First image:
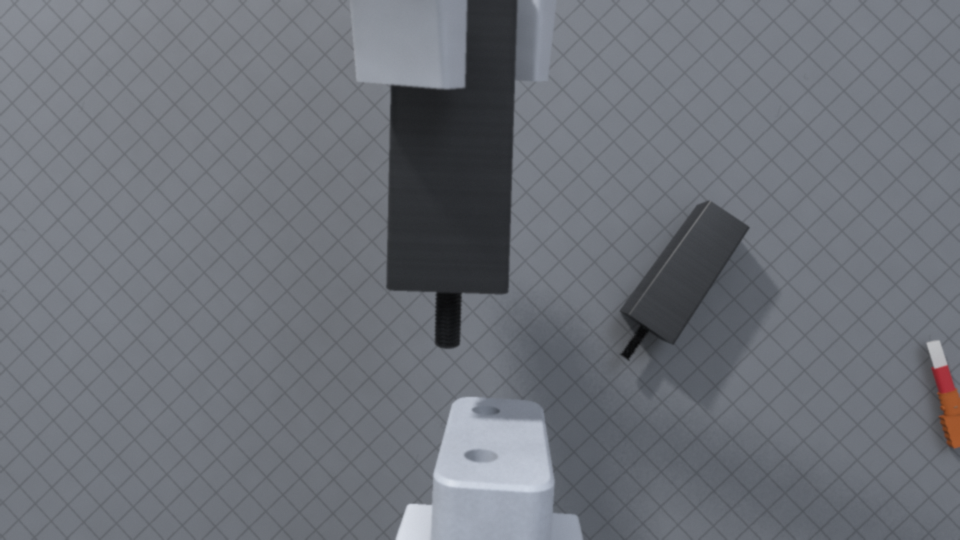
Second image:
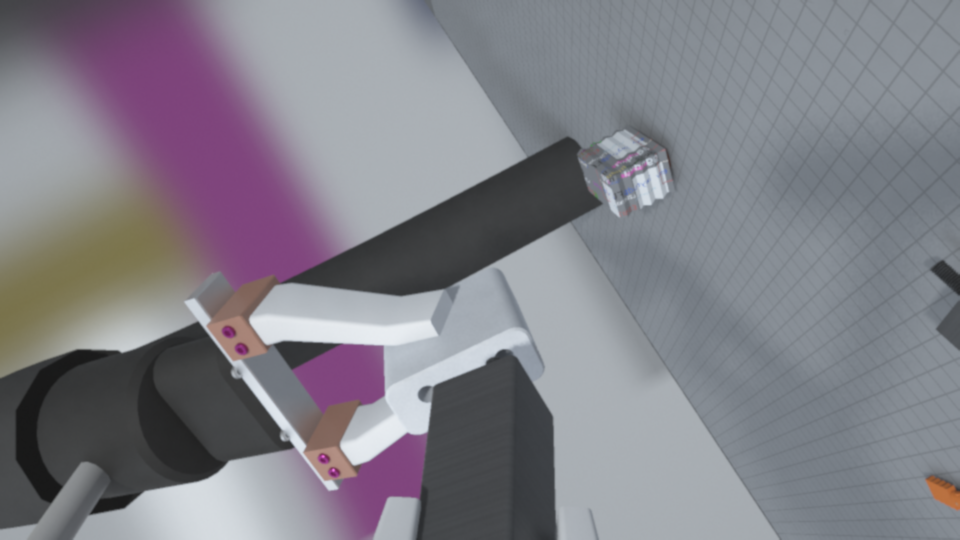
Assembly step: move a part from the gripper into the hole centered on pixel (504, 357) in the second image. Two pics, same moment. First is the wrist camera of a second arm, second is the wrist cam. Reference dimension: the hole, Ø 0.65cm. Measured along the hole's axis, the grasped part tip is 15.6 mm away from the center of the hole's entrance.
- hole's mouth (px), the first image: (485, 410)
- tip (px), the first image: (447, 343)
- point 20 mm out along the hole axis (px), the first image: (490, 325)
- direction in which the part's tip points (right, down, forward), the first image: [-0.04, 0.94, 0.32]
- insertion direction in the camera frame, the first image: [-0.05, 0.99, 0.12]
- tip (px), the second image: (495, 364)
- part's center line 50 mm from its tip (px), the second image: (489, 500)
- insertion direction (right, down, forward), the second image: [-0.14, -0.41, 0.90]
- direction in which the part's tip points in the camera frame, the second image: [0.05, -0.49, 0.87]
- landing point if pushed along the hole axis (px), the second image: (487, 337)
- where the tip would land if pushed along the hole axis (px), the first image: (444, 410)
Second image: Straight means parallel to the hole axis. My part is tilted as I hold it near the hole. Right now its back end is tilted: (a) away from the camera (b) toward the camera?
a
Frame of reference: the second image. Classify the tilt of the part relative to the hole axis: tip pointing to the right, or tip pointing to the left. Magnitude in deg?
right, 12°
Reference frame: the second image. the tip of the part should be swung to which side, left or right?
left
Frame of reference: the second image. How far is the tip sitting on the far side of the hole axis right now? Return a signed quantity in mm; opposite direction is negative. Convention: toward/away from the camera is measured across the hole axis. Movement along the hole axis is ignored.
-9
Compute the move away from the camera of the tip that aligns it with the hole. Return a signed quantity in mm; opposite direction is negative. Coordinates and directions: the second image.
9
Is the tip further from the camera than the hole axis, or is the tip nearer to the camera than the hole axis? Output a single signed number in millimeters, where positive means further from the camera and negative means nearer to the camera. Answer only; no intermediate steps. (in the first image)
-1
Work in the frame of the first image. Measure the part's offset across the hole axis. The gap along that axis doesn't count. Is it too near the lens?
Yes
